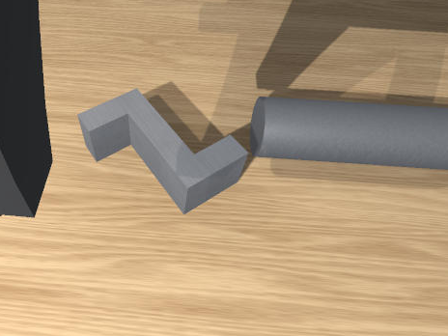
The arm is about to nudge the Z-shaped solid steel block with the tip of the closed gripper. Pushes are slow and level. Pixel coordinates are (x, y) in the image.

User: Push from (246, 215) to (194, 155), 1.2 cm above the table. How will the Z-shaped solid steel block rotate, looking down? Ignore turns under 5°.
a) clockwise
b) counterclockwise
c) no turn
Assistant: b
